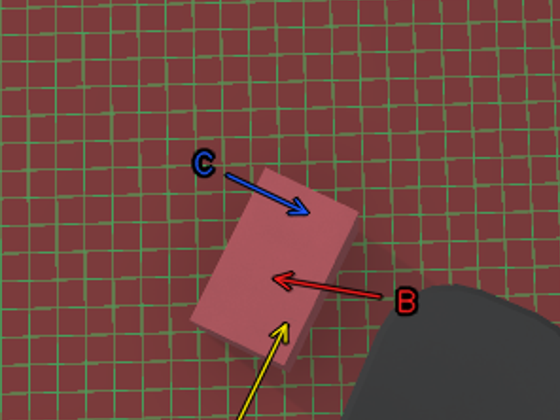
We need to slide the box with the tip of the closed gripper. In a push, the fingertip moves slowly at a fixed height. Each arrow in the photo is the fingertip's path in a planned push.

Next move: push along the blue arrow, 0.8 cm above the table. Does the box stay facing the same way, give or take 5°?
No.
